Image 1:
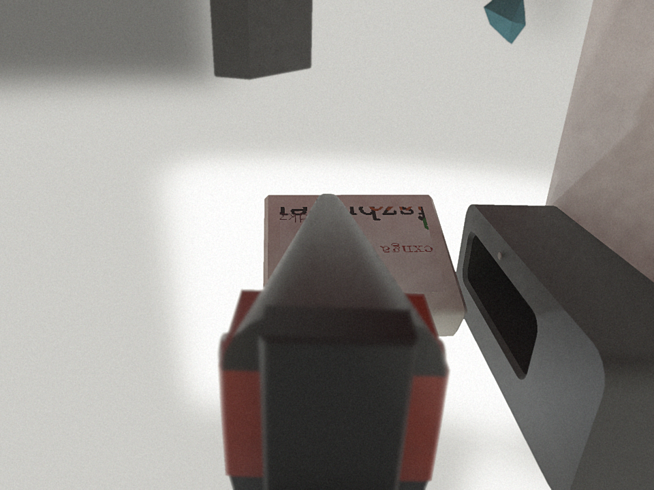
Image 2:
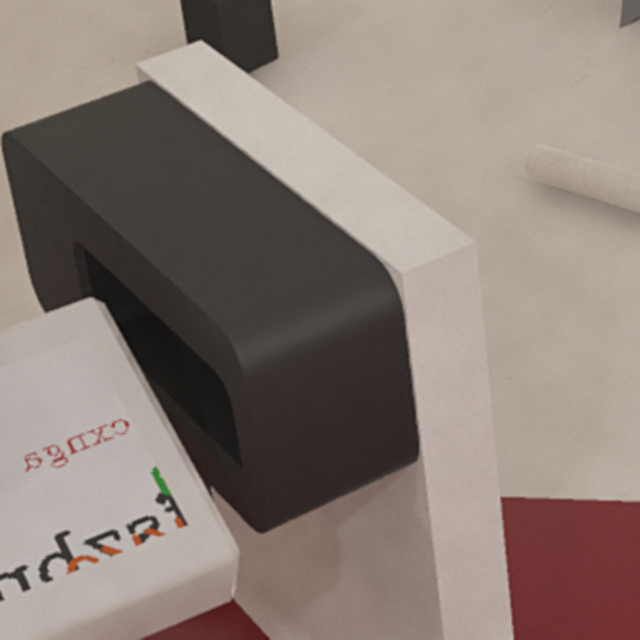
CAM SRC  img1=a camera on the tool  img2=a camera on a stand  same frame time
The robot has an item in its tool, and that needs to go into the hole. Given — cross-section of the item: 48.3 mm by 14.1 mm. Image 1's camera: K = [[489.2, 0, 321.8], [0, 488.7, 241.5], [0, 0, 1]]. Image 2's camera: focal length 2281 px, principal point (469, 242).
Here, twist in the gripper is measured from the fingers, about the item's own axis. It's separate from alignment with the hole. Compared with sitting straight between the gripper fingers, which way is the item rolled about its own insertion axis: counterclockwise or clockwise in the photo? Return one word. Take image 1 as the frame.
clockwise

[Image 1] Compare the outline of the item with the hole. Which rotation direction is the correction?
Counterclockwise

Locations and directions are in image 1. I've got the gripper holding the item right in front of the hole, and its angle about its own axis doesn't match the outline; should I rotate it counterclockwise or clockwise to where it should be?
Rotate it 24° counterclockwise.

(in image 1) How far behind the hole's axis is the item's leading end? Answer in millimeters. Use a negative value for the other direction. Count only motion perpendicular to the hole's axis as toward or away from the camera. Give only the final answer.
18.4

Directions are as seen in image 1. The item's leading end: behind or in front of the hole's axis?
behind

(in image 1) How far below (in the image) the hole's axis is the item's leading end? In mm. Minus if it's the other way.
-10.1

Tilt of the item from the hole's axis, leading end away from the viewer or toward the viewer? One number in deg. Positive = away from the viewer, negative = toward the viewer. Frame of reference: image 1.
3

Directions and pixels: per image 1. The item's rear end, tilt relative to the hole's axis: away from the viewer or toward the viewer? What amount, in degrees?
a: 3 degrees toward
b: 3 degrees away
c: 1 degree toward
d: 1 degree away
a

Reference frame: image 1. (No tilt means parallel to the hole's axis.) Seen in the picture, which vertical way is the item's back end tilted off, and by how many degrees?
Down, 2°
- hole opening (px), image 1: (492, 295)
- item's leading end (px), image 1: (443, 260)
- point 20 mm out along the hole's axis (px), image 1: (421, 294)
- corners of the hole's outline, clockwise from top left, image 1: (470, 231), (537, 322), (522, 380), (462, 277)
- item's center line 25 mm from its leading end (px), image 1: (365, 261)
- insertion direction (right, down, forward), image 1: [1.00, 0.02, 0.03]
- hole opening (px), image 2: (154, 355)
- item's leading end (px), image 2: (167, 442)
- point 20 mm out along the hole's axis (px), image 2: (33, 406)
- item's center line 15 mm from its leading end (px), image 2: (70, 480)
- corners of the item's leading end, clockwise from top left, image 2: (102, 301), (239, 549), (235, 589), (102, 345)
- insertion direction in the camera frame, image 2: [0.83, -0.35, 0.43]
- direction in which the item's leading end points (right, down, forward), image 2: [0.86, -0.32, 0.38]
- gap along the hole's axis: 8.4 mm
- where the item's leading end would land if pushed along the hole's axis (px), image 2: (219, 419)
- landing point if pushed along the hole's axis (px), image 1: (470, 260)

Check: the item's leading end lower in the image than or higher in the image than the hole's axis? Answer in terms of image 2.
lower

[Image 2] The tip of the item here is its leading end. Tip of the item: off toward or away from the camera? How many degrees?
Toward, 3°

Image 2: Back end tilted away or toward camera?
away
